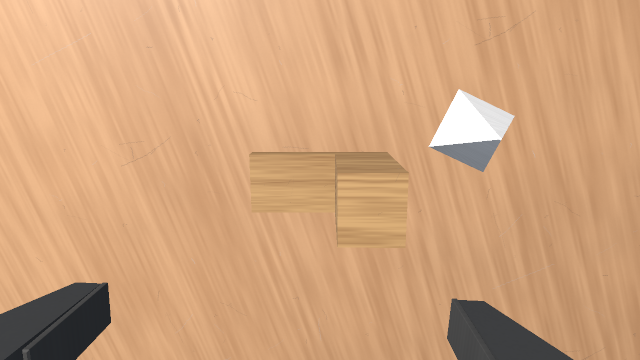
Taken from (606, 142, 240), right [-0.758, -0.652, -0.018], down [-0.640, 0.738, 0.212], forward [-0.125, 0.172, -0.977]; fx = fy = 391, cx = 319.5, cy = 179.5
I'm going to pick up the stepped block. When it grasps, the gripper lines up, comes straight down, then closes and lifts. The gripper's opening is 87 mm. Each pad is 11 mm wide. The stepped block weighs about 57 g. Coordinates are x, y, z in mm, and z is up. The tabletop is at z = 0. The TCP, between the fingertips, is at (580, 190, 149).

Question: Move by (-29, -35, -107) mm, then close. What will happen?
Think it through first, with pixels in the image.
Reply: Open fingertips: (306, 183) and (474, 190)
Their height above the table: 42 mm
Way in: clear.
The fingers overlap it by 25 mm from their tips.
Width at the pads: 31 mm
Once gripped, the pads press on it head-on.
Weight: about 57 g
Center of mass: (349, 190), 11 mm horizontally from the middle of where it's gripped
The pads can hold that.
Answer: It's held firmly, and lifts cleanly.
